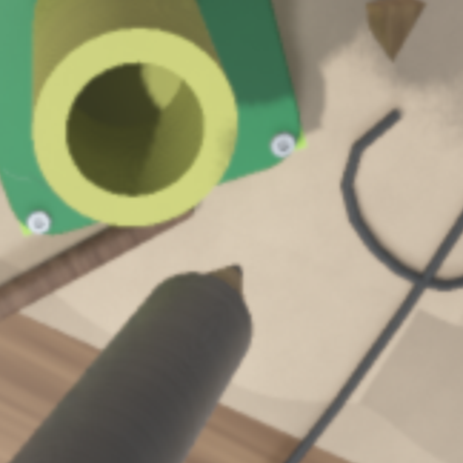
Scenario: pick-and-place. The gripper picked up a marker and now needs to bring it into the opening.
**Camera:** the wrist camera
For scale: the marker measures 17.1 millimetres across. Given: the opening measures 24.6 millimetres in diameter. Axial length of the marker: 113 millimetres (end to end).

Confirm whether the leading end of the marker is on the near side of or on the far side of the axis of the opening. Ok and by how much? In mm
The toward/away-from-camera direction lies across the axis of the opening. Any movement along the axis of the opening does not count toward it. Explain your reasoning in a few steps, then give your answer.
Leading end at [236, 268], opening at [135, 131]
Gap along the axis ≈ 23.6 mm
Pushed straight in, it lands at [220, 214]
Its miss has a component of 102.8 px to the far side
Scale that way ≈ 5.25 px/mm
Offset = 102.8 / 5.25 = 19.6 mm
Answer: 19.6 mm to the far side
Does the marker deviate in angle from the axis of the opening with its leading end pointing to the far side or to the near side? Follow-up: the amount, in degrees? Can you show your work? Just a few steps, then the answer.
Leading end at [236, 268]
50 mm back along its center line: [159, 379]
If it were straight, that would be at [282, 421]
The difference has a component of 58.1 px to the near side
At about 6.29 px/mm, that's 58.1 / 6.29 = 9.2 mm
Its tail end leans asin(9.2 / 50) = 11° that way, so its leading end points to the far side
Answer: 11 degrees to the far side
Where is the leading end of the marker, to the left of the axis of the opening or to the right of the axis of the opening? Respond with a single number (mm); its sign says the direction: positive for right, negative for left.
+11.2
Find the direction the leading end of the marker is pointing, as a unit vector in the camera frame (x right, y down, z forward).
[0.34, -0.39, 0.85]
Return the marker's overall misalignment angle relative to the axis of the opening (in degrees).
20
